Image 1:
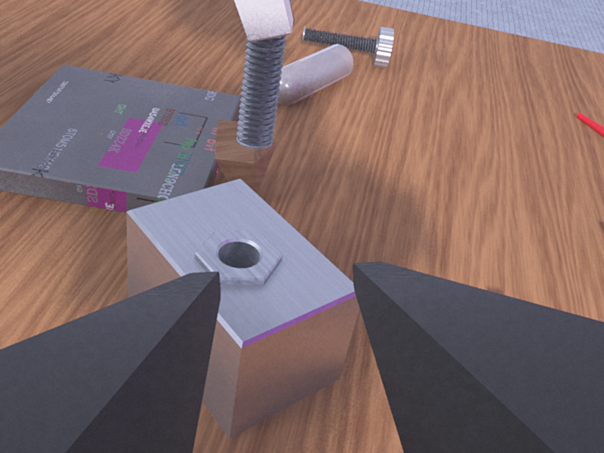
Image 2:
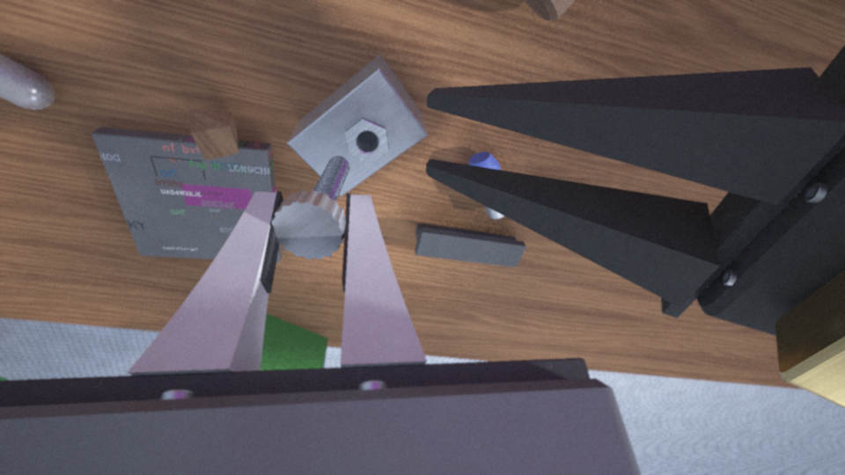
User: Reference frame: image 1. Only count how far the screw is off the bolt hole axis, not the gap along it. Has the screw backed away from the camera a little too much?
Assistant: Yes

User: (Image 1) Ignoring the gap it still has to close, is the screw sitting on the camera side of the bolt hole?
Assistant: No

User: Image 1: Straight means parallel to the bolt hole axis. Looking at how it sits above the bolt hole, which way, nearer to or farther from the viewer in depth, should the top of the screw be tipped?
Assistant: Toward the viewer
